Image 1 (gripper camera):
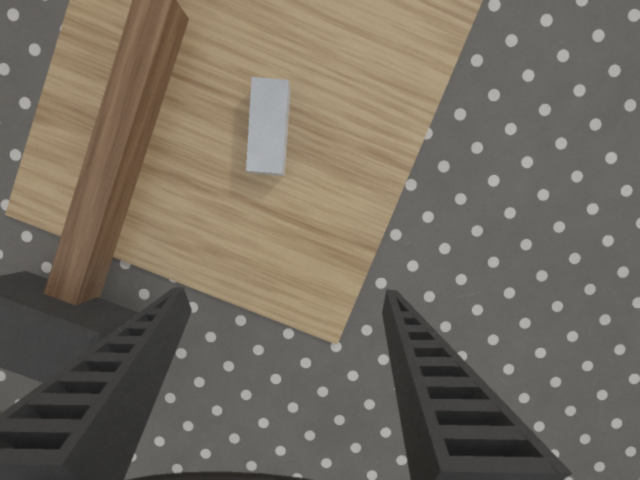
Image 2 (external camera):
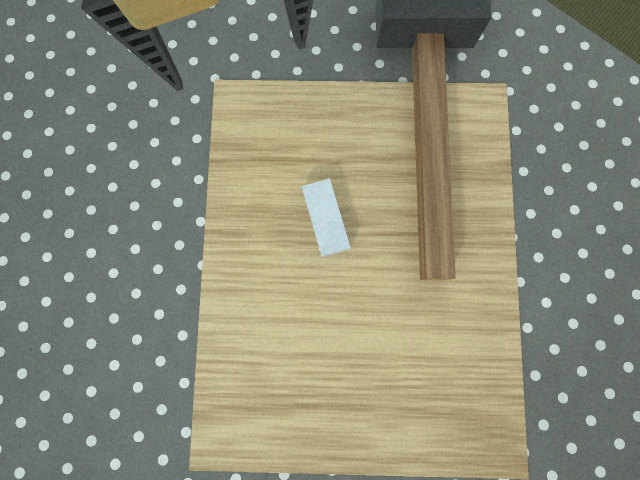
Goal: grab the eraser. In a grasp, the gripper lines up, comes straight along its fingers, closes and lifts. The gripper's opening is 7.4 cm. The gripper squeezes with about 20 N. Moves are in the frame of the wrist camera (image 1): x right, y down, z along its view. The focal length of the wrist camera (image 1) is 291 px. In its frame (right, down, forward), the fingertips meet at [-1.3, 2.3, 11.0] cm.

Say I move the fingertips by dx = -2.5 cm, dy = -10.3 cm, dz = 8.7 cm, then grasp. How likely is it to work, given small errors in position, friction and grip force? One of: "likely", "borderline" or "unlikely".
likely

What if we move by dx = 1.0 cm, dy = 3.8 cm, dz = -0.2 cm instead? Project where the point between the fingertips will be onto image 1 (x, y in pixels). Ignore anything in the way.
[312, 404]

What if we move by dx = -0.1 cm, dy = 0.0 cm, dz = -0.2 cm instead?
[283, 301]

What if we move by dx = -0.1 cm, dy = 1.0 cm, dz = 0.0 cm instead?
[281, 326]
